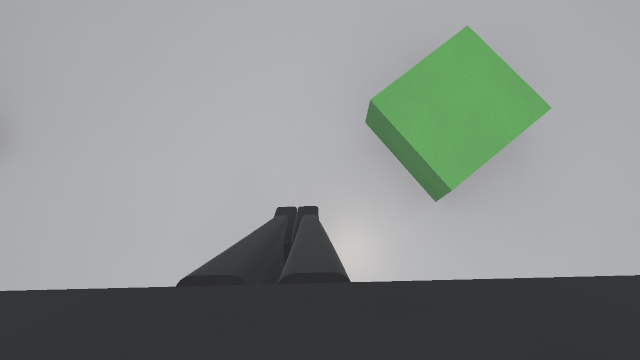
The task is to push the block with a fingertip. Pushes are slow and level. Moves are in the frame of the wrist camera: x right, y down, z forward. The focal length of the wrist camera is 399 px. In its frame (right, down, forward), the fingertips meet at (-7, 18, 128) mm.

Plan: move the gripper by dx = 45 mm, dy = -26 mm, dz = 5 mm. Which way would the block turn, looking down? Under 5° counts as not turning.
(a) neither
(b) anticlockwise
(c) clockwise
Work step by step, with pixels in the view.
The push goes from (298, 236) to (433, 155).
In the view, it goes mostly right.
The center of mass is at (451, 115).
The push's line passes below the center of mass.
Pushing right, below the center of mass, turns it counterclockwise.
Answer: b
